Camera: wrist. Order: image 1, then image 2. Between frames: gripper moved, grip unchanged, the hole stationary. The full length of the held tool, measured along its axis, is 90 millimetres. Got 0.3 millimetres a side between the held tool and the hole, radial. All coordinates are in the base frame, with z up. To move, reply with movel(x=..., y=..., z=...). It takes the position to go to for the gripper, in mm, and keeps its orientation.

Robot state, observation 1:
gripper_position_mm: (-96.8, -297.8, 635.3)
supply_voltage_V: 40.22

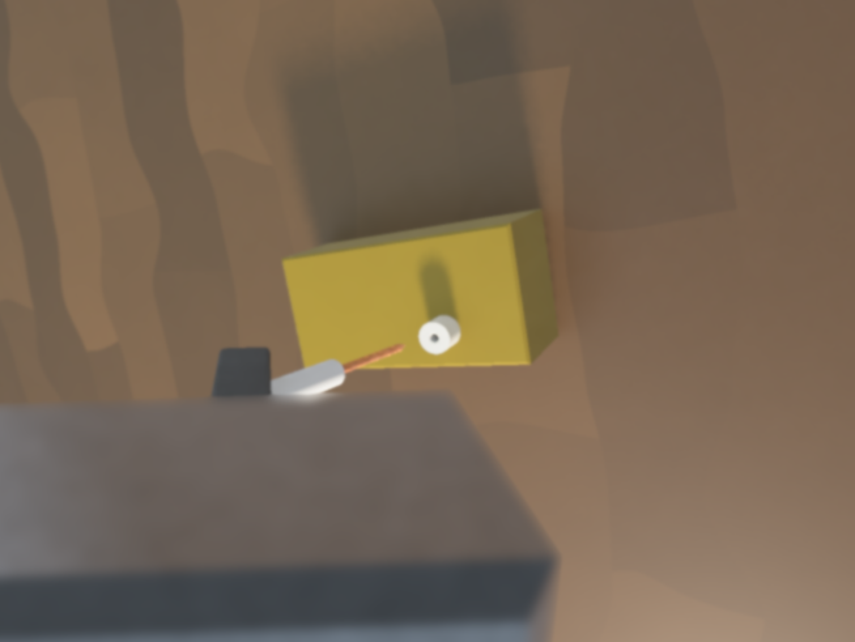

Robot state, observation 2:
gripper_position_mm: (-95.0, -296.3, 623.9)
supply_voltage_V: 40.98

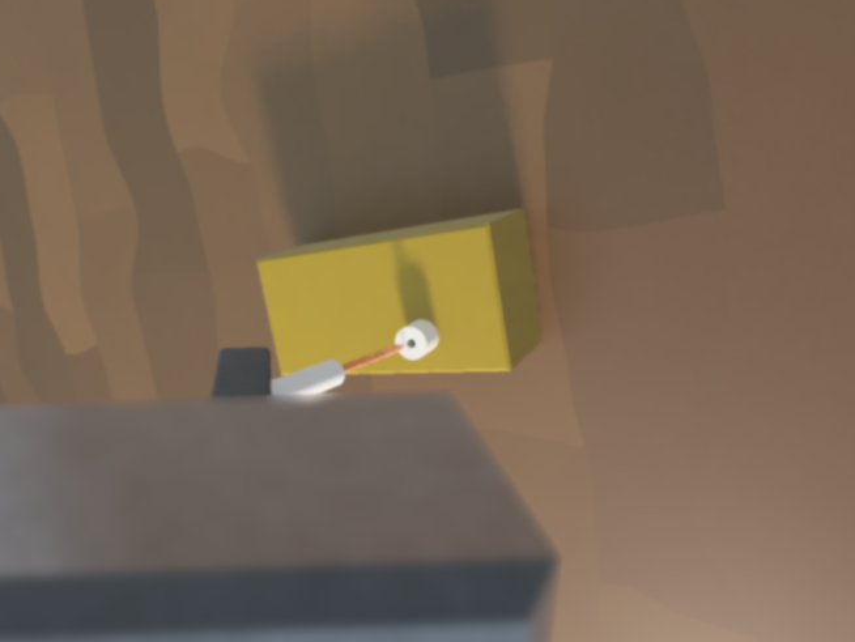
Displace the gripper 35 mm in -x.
movel(x=-130.0, y=-296.3, z=623.9)
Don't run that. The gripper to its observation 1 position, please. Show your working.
Now at (-95.0, -296.3, 623.9)
Move by (-1.8, -1.5, 11.4)
x: -95.0 - 1.8 = -96.8
y: -296.3 - 1.5 = -297.8
z: 623.9 + 11.4 = 635.3
Final answer: movel(x=-96.8, y=-297.8, z=635.3)
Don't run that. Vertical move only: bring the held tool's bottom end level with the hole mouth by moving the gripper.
movel(x=-95.0, y=-296.3, z=623.7)
